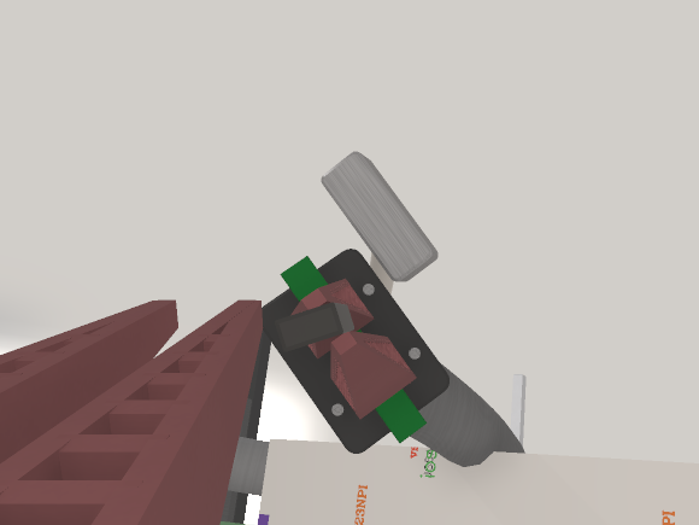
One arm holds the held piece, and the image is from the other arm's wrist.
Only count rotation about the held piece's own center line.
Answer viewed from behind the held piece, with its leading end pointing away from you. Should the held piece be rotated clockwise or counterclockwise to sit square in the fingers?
clockwise

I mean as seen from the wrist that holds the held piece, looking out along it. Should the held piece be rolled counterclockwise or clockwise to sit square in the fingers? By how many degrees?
clockwise, 18 degrees

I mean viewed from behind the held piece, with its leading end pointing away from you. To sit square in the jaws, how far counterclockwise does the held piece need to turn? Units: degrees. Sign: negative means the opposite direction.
-18
